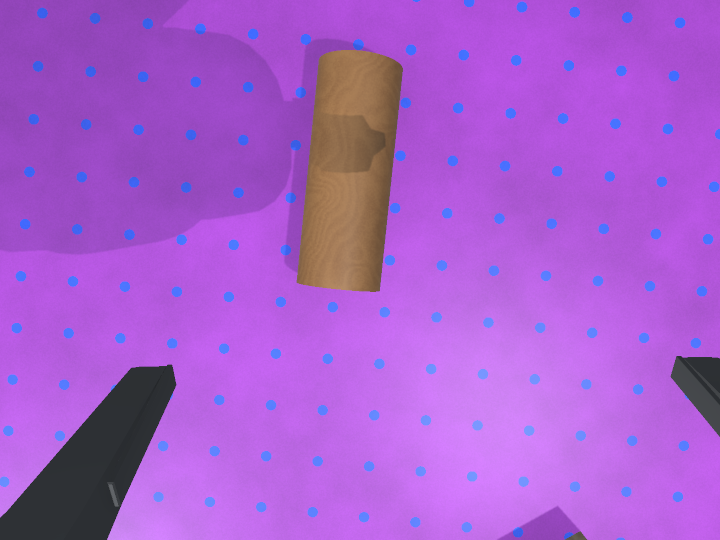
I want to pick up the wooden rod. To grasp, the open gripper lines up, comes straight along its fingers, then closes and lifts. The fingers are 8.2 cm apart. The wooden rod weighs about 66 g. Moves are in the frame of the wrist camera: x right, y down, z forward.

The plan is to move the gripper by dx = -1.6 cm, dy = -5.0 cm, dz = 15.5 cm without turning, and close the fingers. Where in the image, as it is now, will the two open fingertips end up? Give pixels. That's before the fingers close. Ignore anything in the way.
(256, 195) and (440, 192)

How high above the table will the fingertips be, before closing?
2.1 cm

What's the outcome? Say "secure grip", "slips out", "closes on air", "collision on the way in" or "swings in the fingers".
secure grip
